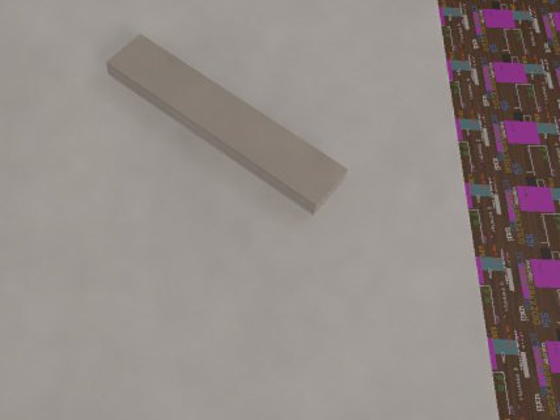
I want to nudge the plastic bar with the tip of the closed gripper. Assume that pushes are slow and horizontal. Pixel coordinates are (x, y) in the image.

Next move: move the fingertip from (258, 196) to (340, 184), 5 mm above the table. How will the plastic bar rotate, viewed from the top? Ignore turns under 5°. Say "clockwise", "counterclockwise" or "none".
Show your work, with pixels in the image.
In the image, it goes mostly right.
The center of mass is at (221, 119).
The push's line passes below the center of mass.
Pushing right, below the center of mass, turns it counterclockwise.
Answer: counterclockwise
